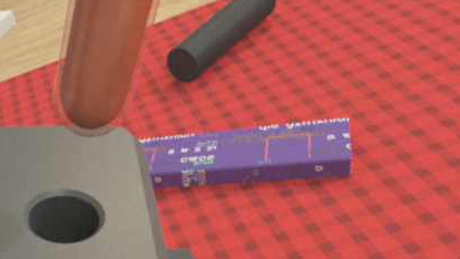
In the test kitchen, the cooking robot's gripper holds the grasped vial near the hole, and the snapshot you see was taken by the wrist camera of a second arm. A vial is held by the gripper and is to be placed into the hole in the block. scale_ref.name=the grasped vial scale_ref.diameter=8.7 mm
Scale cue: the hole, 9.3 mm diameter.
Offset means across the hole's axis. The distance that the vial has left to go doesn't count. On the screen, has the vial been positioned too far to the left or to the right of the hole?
It has been positioned too far to the right.

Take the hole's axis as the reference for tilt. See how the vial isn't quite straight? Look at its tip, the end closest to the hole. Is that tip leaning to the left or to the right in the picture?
Left

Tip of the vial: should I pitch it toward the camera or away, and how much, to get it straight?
Away, 4.8°

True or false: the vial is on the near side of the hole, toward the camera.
False

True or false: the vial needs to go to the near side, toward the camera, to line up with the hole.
True

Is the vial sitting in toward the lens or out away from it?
out
